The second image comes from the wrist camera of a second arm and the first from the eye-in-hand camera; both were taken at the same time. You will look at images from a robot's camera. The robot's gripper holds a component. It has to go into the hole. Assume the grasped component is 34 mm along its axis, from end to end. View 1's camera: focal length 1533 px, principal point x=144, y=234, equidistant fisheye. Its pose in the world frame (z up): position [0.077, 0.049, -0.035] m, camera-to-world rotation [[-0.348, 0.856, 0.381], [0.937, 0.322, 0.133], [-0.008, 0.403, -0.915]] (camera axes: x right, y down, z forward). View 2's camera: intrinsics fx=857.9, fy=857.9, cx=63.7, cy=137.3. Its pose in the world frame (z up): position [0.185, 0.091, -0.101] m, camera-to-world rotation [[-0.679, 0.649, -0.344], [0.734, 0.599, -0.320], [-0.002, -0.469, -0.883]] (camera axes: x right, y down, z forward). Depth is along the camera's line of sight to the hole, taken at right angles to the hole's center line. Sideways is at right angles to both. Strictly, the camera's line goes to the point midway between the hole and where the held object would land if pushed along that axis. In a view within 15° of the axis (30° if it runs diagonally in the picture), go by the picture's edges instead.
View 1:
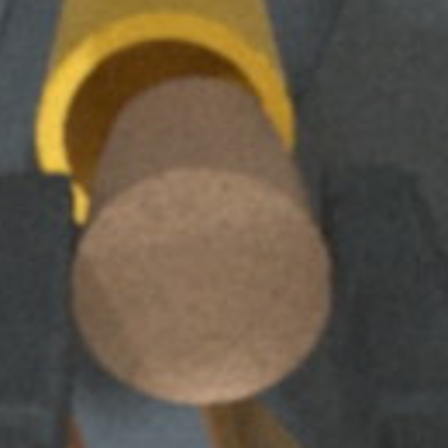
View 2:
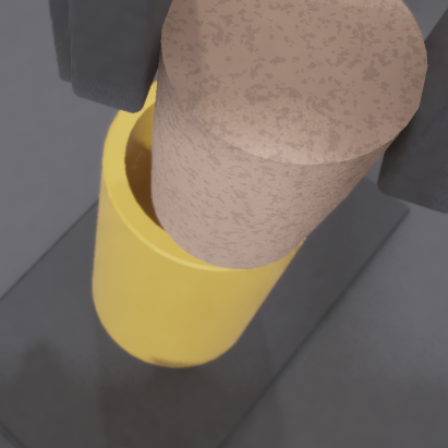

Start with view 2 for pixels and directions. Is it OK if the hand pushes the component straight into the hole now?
No. Shift the component 0.3 cm to the left and 0.3 cm away from the viewer. Then slide it straight in.
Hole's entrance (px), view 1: x=165, y=137
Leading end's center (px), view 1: x=194, y=164
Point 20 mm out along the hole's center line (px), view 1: x=166, y=203
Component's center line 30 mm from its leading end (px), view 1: x=200, y=273
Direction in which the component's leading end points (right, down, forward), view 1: [0.01, -0.40, 0.91]
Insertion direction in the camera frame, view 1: [0.01, -0.40, 0.91]
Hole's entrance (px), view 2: x=215, y=163
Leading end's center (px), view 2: x=232, y=192
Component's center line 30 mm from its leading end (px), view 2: x=284, y=68
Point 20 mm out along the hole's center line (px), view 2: x=242, y=84
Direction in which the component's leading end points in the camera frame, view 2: [0.00, 0.47, 0.88]
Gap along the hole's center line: 0.0 cm
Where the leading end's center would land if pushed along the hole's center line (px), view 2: x=232, y=192
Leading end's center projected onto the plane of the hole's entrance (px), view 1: x=194, y=163
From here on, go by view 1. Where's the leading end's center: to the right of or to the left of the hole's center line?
Right
